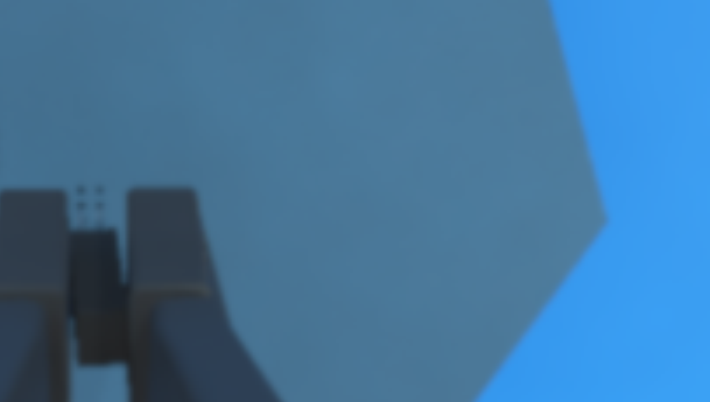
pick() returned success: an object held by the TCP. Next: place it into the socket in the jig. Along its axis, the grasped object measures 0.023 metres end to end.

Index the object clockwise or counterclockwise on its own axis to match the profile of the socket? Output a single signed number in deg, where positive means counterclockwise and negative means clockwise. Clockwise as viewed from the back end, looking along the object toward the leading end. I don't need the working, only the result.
0

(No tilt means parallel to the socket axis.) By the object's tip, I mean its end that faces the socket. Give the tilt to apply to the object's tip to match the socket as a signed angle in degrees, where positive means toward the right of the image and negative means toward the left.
+4°

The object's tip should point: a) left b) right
b

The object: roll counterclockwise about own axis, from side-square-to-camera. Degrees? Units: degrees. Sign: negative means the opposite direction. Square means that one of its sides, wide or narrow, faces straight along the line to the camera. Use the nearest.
-5

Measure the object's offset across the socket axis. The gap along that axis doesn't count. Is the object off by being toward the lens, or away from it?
Toward the lens, 3.9 mm.

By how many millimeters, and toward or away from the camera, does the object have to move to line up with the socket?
3.9 mm away from the camera.

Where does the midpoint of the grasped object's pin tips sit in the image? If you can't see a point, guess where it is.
(89, 227)

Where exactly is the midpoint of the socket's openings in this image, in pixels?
(90, 206)

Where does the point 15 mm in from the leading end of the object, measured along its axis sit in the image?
(97, 299)

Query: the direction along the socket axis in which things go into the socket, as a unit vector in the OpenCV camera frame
[-0.01, -0.51, 0.86]

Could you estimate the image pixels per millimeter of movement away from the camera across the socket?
5.9

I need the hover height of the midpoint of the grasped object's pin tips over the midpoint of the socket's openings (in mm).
10.8

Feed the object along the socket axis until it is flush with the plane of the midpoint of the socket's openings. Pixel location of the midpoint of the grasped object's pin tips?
(89, 182)
